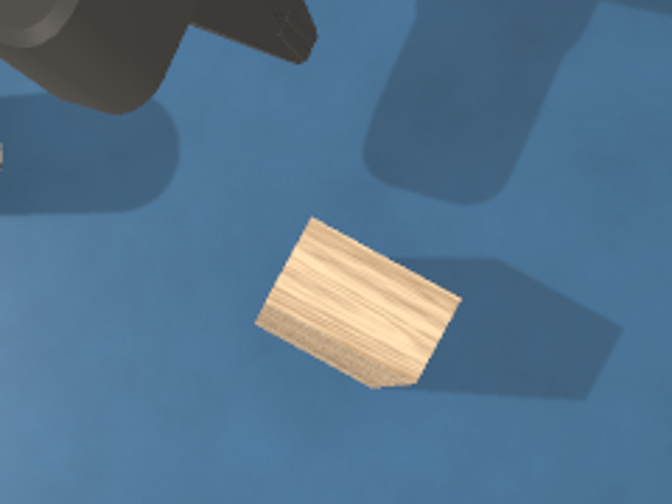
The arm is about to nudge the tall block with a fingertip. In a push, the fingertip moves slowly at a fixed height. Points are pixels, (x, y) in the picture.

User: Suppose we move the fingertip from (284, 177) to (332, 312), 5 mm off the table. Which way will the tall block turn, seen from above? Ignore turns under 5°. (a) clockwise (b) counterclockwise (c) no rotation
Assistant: b
